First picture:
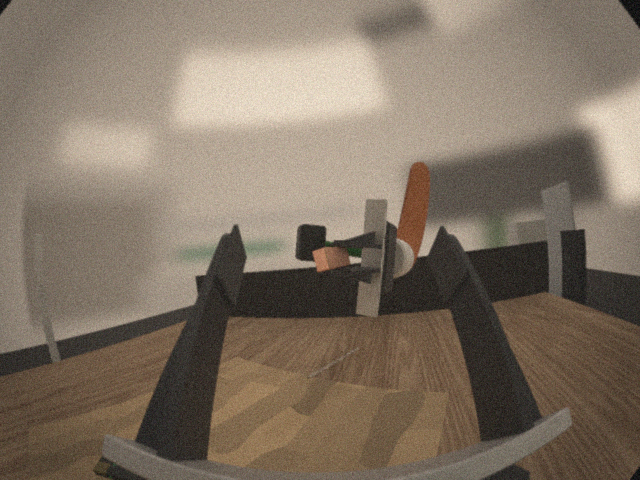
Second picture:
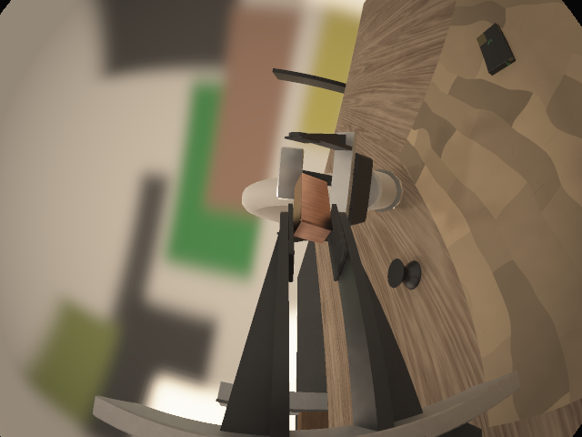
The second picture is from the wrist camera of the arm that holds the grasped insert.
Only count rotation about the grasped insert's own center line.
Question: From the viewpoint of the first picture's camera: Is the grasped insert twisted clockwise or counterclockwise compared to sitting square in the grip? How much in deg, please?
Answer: 19.9 degrees counterclockwise
